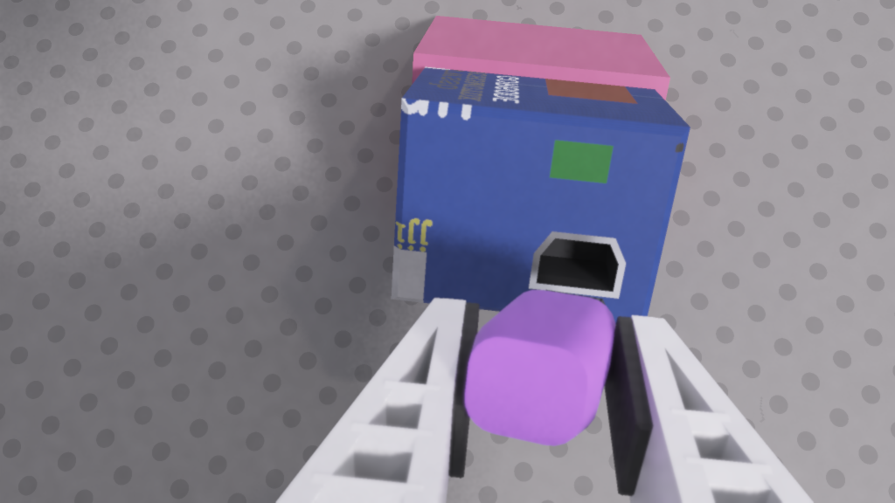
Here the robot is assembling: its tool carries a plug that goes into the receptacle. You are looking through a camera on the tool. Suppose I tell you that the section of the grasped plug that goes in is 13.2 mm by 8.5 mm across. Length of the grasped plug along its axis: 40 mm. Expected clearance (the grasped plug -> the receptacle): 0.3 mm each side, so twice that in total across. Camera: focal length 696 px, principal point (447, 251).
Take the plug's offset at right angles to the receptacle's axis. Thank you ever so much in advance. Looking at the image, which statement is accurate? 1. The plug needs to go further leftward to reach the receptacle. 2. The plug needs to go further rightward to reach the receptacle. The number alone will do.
2
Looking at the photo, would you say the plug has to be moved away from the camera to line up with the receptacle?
No
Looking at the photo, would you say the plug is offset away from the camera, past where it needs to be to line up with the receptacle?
Yes
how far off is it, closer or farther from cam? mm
farther, 4 mm
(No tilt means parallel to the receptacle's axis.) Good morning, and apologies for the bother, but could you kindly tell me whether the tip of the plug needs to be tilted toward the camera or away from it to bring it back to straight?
Toward
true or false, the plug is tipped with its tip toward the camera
false
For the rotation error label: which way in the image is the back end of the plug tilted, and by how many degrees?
Left, 8°
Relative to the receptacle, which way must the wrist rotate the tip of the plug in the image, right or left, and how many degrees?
Left, 8 degrees
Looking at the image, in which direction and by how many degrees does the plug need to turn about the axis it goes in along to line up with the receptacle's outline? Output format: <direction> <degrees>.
clockwise 2
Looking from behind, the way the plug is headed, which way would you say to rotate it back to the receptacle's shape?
Clockwise.
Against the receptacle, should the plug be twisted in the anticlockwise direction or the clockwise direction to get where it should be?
clockwise
